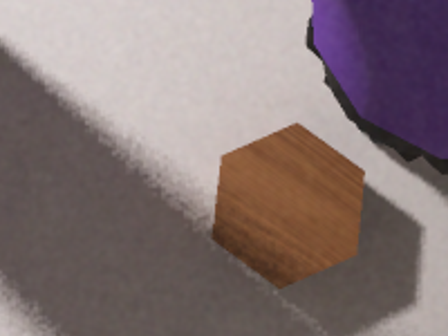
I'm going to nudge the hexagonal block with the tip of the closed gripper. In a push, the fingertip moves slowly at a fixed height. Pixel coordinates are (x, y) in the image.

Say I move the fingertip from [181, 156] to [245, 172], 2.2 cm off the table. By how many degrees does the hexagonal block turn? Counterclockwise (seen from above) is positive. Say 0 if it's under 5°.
-9
